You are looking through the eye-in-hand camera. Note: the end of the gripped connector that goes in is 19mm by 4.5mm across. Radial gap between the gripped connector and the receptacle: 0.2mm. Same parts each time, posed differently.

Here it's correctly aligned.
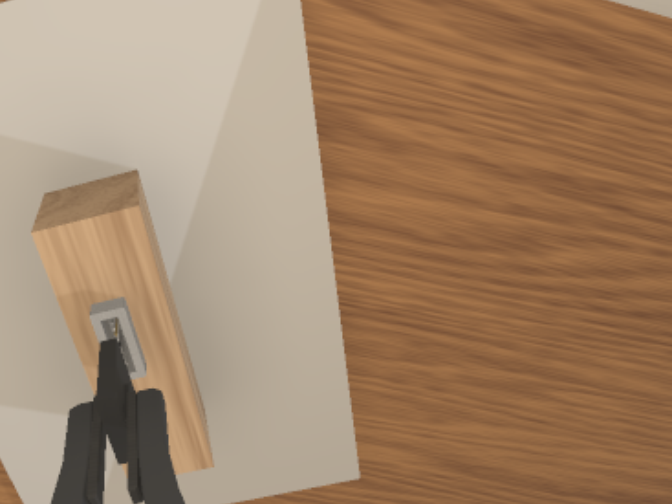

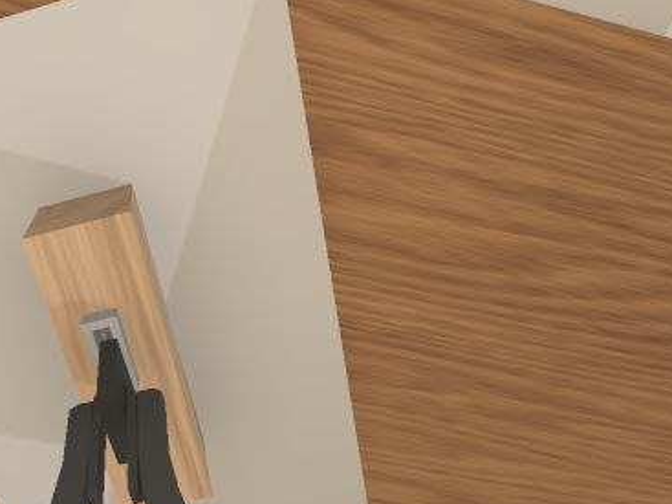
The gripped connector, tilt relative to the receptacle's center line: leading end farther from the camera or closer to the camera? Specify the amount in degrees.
closer, 6°
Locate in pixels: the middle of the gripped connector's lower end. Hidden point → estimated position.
x=118, y=367
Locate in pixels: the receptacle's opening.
x=110, y=359
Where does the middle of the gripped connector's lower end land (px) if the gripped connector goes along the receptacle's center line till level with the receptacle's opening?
x=118, y=359
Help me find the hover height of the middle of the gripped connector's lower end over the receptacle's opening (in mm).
3.7 mm

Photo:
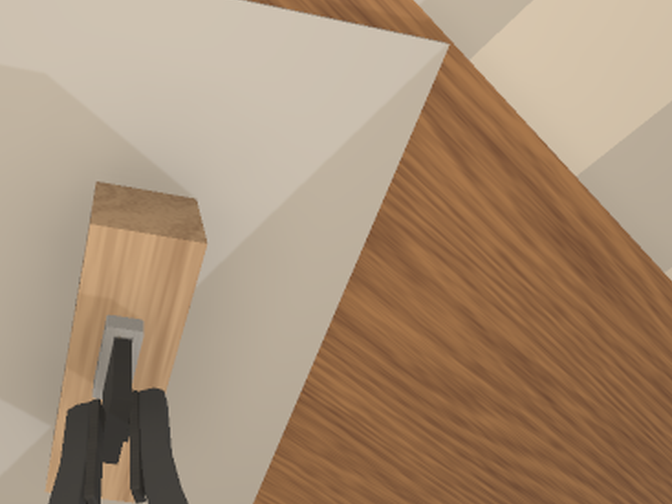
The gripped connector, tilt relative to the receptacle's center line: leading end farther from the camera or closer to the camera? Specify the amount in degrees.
0°
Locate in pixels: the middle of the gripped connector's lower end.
x=116, y=366
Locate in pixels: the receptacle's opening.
x=117, y=366
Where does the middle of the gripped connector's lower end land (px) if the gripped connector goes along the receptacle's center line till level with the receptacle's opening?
x=116, y=365
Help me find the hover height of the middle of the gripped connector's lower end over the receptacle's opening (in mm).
0.2 mm

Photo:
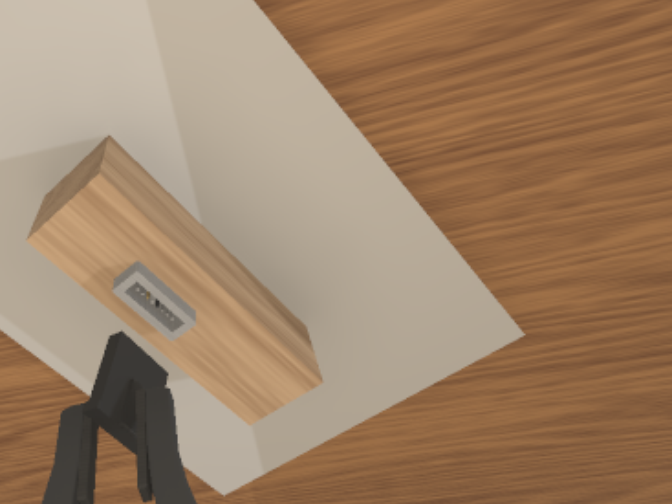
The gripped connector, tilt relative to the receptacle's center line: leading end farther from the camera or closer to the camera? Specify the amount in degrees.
closer, 11°
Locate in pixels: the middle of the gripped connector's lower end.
x=139, y=354
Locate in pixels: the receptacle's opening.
x=155, y=307
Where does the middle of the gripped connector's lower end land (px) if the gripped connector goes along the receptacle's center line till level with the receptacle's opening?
x=142, y=318
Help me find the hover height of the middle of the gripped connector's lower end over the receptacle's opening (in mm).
15.1 mm

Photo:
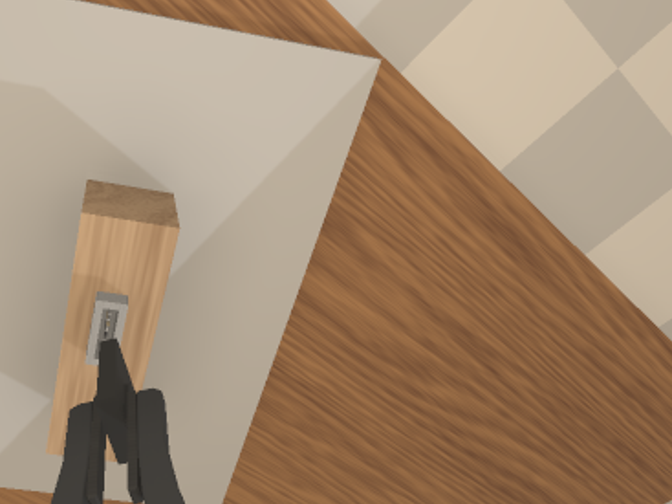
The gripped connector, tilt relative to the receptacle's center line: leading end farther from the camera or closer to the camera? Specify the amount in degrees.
0°
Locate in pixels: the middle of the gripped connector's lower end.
x=118, y=367
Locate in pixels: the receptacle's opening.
x=106, y=335
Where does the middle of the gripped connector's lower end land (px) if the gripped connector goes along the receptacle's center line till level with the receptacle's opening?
x=119, y=312
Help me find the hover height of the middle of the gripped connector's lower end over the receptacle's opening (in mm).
26.4 mm

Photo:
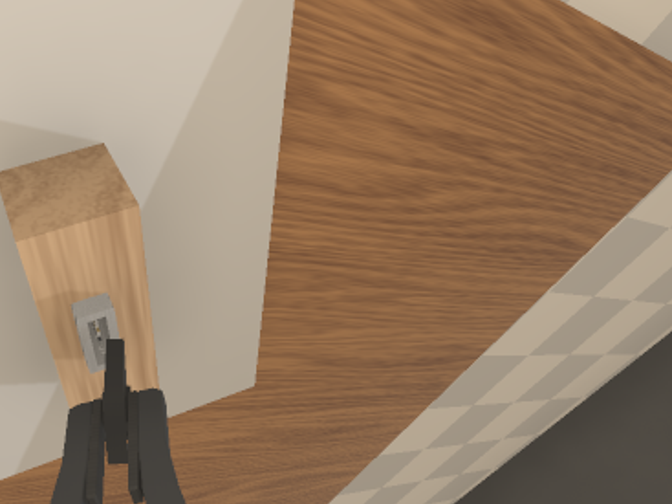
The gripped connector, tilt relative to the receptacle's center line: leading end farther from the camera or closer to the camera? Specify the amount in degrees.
farther, 20°
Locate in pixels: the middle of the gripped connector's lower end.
x=117, y=367
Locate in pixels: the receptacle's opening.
x=101, y=342
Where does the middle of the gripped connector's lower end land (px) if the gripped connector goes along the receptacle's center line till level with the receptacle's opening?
x=111, y=352
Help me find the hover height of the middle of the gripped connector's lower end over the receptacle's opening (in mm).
5.2 mm

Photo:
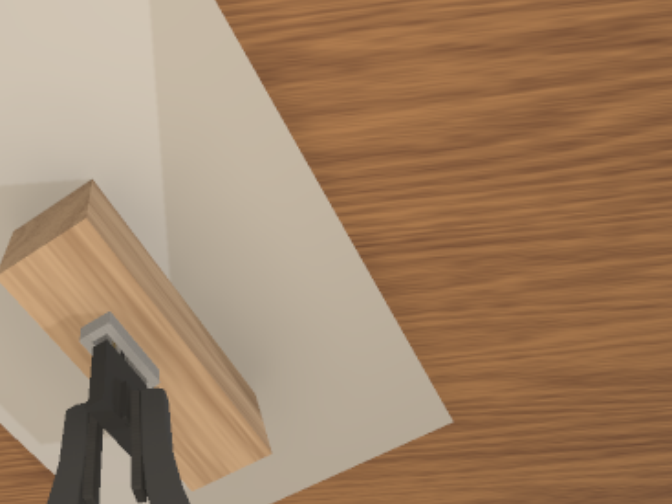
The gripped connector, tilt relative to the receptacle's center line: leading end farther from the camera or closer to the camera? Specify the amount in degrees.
0°
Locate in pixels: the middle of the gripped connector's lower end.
x=120, y=366
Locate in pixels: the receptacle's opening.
x=120, y=362
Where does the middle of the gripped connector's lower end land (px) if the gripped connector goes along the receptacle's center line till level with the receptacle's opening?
x=120, y=361
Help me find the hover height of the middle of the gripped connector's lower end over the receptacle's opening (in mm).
2.0 mm
